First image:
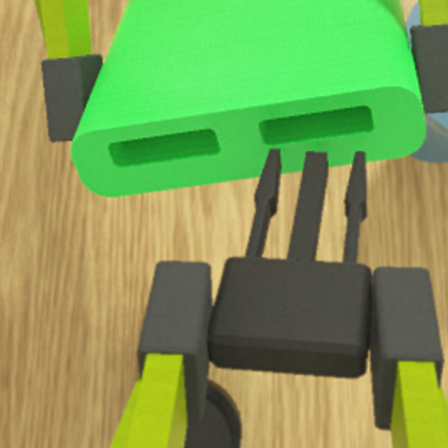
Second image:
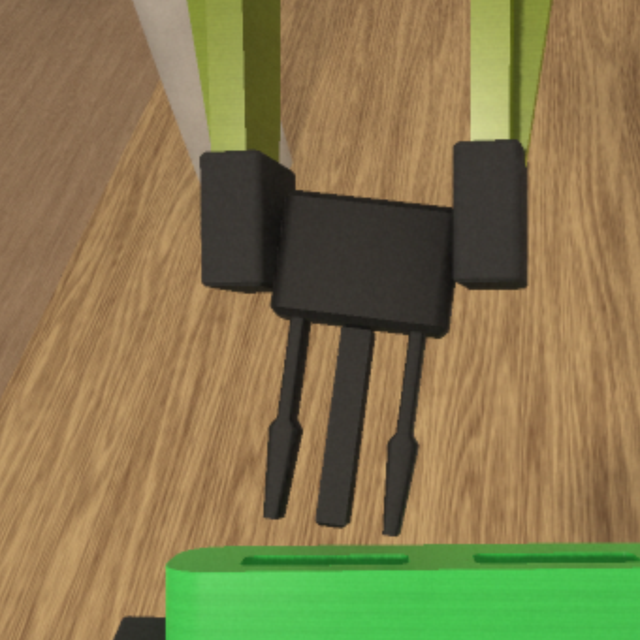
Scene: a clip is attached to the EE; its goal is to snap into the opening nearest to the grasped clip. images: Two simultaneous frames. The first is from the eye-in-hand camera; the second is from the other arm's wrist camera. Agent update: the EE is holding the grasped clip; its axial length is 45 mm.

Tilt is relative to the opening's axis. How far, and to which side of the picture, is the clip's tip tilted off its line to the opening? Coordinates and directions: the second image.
8° to the left
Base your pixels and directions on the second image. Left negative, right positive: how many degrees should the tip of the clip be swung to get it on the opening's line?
8°
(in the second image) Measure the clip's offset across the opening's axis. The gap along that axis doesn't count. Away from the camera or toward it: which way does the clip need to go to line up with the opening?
toward
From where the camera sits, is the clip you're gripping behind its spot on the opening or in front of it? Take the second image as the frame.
Behind
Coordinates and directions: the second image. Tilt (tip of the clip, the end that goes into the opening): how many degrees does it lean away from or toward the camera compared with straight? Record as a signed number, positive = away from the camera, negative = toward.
-3°
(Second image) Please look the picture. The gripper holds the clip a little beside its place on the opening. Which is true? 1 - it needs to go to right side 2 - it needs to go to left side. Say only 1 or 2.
2
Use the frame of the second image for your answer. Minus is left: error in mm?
0.9 mm
